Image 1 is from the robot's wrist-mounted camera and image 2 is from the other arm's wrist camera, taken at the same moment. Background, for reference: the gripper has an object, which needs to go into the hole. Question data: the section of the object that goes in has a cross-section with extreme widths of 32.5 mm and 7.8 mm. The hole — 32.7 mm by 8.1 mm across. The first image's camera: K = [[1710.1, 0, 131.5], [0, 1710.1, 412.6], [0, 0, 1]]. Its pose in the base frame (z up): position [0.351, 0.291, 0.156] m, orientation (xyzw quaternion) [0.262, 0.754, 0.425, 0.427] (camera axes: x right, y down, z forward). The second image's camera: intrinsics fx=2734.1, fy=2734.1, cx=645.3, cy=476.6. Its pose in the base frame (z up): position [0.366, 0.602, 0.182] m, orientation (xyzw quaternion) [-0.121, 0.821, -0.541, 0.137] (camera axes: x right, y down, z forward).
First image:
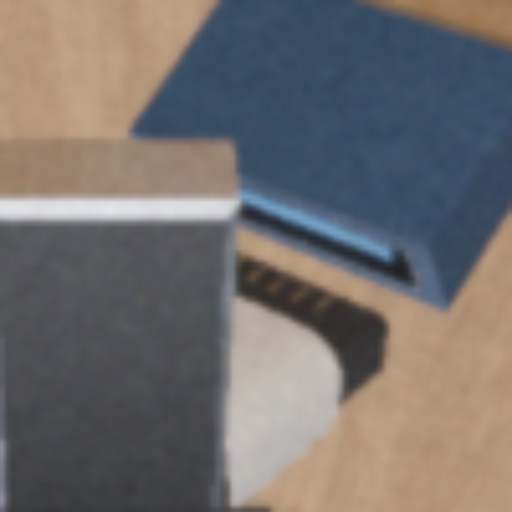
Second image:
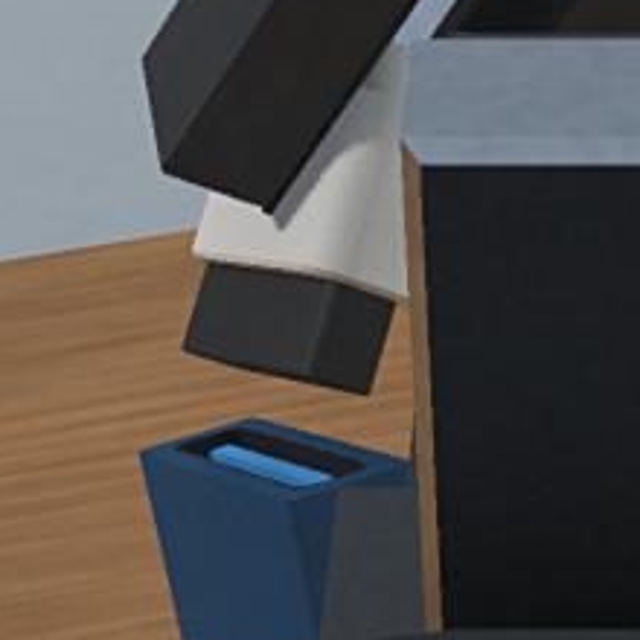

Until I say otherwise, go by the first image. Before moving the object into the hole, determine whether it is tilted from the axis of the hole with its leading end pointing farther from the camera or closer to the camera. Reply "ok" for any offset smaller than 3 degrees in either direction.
Farther
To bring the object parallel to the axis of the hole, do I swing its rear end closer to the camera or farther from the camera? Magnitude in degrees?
28 degrees farther
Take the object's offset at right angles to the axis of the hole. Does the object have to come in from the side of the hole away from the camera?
No
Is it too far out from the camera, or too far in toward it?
Too far in toward the camera, 2 mm.
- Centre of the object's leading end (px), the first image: x=259, y=289
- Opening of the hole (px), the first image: x=284, y=219
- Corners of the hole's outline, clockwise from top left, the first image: x=155, y=152, x=406, y=252, x=420, y=290, x=176, y=191
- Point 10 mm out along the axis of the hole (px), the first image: x=236, y=293
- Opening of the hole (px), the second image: x=268, y=456
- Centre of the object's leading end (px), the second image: x=271, y=373
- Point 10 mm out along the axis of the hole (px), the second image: x=248, y=364
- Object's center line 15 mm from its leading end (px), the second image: x=312, y=233
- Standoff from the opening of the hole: 9 mm
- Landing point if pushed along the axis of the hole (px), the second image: x=289, y=456
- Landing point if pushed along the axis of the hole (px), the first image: x=302, y=222
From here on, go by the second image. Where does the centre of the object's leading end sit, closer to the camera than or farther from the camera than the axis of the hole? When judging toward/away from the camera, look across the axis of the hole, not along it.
Closer
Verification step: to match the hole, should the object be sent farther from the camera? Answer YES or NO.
YES
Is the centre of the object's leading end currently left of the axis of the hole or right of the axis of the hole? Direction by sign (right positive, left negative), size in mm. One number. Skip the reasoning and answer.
2
